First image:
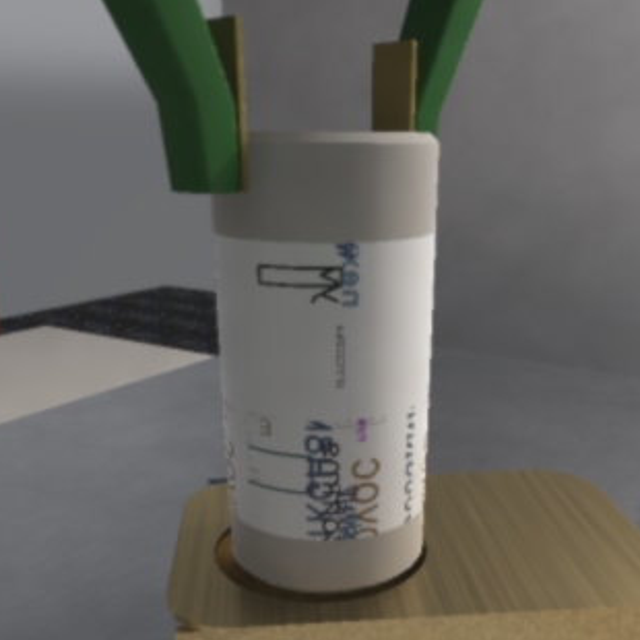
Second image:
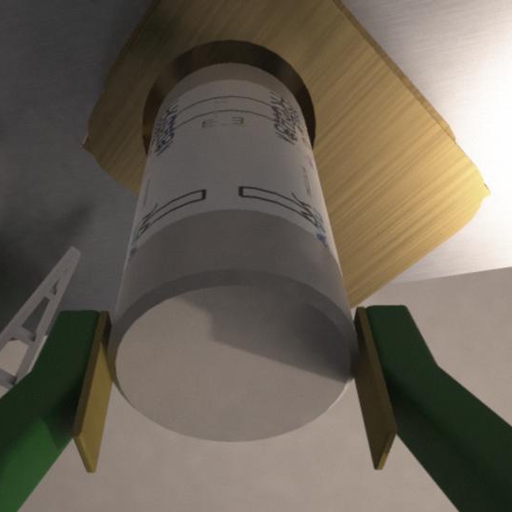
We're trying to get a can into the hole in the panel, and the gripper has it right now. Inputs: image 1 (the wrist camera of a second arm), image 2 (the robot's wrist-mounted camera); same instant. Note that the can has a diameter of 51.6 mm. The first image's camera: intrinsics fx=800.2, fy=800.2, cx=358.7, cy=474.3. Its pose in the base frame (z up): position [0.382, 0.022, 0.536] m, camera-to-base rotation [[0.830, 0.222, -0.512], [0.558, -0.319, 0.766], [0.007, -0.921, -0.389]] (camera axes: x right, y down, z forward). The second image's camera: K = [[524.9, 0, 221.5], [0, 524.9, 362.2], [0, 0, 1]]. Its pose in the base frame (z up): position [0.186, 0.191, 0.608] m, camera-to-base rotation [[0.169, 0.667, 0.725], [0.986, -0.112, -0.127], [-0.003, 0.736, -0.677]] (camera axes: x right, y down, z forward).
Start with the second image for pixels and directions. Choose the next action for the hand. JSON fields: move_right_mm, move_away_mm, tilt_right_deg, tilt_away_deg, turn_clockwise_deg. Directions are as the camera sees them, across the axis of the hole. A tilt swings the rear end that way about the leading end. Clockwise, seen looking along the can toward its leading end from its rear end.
{"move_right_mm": -0.2, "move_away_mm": -2.2, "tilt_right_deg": 0, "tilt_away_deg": 0, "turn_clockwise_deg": 0}
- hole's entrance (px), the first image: [321, 546]
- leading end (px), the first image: [327, 547]
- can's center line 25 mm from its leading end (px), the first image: [326, 463]
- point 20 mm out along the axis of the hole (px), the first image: [320, 479]
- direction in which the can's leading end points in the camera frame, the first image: [-0.01, 0.92, 0.39]
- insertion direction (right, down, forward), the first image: [-0.01, 0.92, 0.39]
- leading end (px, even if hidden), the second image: [229, 144]
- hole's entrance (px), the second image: [228, 137]
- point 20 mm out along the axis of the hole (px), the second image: [229, 166]
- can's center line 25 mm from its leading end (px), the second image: [230, 180]
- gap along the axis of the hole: 0.1 mm
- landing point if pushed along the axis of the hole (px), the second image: [229, 143]
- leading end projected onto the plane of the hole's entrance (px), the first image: [327, 548]
